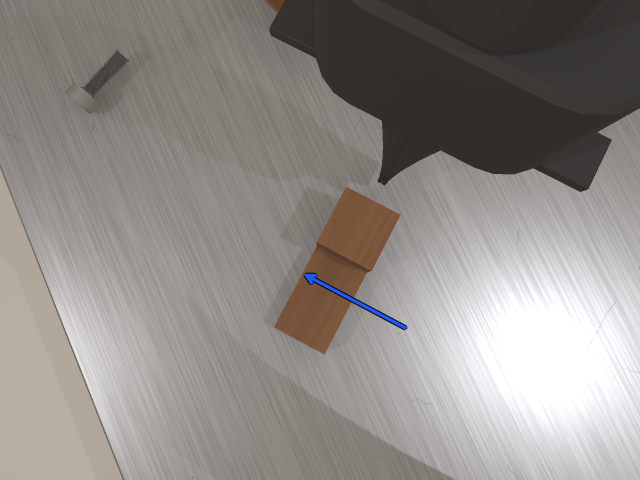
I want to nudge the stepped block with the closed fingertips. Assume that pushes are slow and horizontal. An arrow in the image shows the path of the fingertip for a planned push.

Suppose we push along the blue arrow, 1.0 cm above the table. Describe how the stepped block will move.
It slides, and turns clockwise by about 40° (seen from above).

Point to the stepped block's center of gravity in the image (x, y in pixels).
(342, 257)
